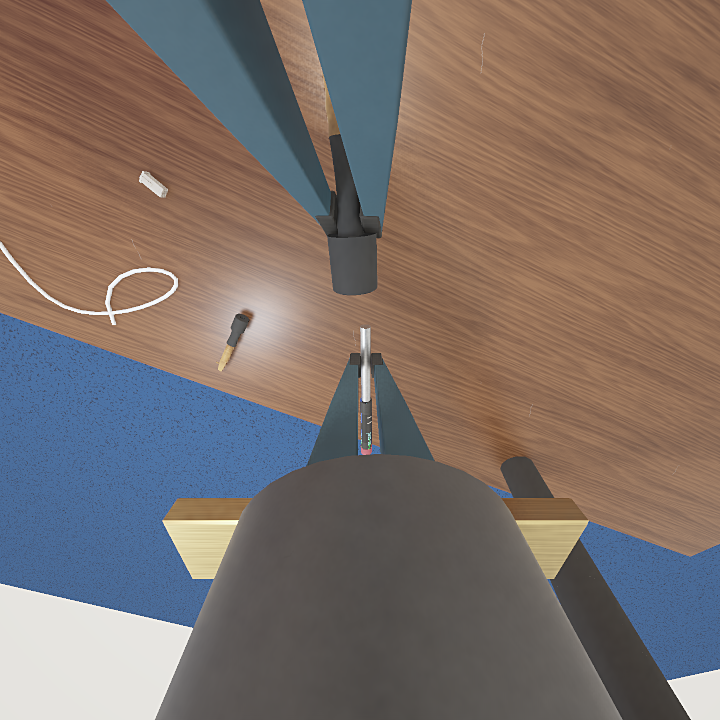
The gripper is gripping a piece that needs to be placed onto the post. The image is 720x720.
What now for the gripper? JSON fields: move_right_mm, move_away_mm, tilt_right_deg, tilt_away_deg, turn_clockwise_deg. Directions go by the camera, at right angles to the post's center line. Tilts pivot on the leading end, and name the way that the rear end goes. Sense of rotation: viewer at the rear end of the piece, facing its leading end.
{"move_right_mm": 4.3, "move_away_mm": 24.6, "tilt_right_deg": 2, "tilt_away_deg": 1, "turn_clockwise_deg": 0}

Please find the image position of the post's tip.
x=365, y=326

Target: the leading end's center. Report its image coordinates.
x=355, y=288

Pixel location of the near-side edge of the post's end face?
x=365, y=328

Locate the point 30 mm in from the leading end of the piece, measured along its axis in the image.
x=349, y=195

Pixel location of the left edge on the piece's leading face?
x=333, y=289

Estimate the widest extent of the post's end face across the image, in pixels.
11 px

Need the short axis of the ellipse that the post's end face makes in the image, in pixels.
5 px

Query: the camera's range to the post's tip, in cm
13.6 cm

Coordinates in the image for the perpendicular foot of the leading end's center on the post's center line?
x=365, y=272

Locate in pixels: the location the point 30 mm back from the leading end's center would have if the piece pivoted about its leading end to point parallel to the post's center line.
x=352, y=195

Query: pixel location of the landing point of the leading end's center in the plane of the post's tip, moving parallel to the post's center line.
x=356, y=350

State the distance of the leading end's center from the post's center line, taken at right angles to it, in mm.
25 mm
